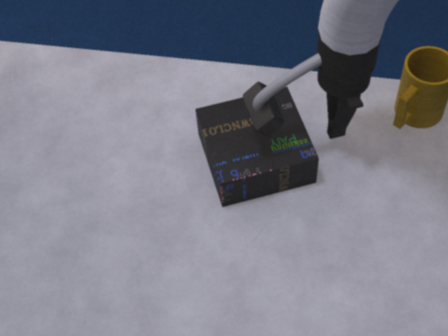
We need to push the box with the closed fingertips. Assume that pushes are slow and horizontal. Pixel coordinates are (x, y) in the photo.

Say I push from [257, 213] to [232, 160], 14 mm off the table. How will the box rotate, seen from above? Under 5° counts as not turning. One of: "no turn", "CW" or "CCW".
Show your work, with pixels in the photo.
In the photo, it goes mostly up.
The center of mass is at [255, 145]. Projected to the push's height, it's at [255, 151].
The push's line passes left of the center of mass.
Pushing up, left of the center of mass, turns it clockwise.
Answer: CW
